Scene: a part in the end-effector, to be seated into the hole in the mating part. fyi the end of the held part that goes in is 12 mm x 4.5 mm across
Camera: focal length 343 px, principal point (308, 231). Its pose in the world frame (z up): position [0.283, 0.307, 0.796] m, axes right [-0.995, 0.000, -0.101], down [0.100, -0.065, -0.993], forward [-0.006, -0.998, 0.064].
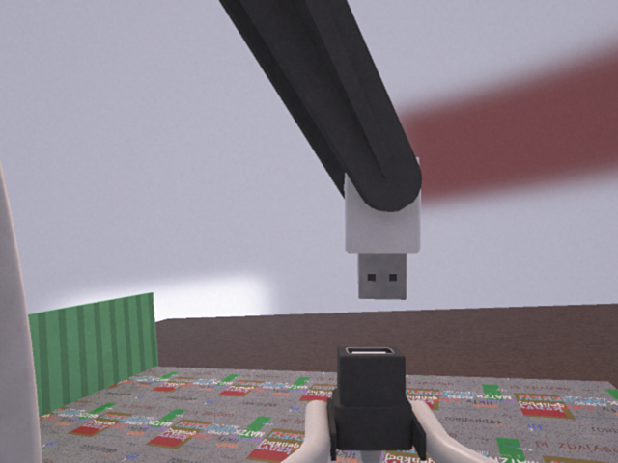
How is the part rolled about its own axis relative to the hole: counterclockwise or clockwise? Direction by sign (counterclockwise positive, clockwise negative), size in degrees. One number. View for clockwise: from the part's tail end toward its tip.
-8
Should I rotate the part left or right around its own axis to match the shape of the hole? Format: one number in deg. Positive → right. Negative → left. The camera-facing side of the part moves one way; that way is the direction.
+8
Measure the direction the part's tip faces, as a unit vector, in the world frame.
[0.08, -0.17, -0.98]
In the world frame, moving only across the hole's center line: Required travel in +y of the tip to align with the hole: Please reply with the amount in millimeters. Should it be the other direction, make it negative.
-12.1
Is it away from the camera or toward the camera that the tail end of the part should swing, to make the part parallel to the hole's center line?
Away
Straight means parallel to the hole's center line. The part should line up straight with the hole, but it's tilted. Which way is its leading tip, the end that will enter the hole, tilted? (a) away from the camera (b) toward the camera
a
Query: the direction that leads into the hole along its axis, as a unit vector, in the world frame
[0.10, 0.00, -0.99]
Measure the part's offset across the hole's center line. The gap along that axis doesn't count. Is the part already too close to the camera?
Yes
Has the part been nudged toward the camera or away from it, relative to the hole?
Toward it
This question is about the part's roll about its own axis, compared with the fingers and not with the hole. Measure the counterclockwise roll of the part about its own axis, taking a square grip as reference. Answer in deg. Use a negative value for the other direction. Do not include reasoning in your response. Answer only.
-19
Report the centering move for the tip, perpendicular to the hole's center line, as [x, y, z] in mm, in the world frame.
[1.2, -12.1, 0.1]
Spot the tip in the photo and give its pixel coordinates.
(381, 297)
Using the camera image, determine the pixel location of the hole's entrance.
(369, 350)
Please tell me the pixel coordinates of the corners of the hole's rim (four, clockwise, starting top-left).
(346, 348), (389, 348), (393, 353), (348, 353)
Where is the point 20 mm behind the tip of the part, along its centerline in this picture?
(381, 219)
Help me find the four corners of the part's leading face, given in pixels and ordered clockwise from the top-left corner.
(358, 294), (404, 294), (406, 300), (358, 299)
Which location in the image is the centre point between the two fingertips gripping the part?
(389, 205)
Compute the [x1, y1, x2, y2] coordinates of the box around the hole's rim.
[346, 348, 393, 353]
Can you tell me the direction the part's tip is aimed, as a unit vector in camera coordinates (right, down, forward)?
[0.02, 0.99, 0.10]
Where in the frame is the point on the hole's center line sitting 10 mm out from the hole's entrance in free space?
(369, 315)
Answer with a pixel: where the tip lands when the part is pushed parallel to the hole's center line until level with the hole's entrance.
(382, 364)
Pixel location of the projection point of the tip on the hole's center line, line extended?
(368, 291)
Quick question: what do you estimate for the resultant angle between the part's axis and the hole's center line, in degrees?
10 degrees
